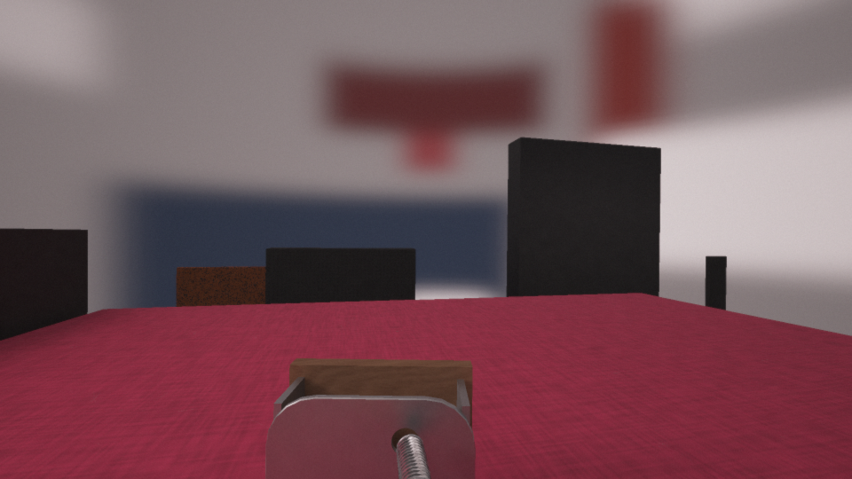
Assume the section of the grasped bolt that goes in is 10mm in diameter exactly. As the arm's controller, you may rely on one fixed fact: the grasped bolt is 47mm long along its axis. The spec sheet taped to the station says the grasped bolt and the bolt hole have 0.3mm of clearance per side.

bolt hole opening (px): (405, 442)
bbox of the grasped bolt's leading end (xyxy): [396, 433, 423, 461]
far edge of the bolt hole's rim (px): (404, 456)
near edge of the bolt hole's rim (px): (407, 428)
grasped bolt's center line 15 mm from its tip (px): (414, 476)
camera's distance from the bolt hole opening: 15.2 cm
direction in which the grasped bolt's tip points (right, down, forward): [-0.14, 0.00, 0.99]
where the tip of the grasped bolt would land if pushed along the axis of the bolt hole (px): (411, 436)

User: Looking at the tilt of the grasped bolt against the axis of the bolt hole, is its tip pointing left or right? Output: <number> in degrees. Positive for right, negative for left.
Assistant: -8.3

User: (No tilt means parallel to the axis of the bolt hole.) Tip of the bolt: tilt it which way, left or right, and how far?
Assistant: 8.3° to the right

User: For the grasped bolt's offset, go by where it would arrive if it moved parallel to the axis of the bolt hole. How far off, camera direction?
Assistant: 2.5 mm too close to the camera.
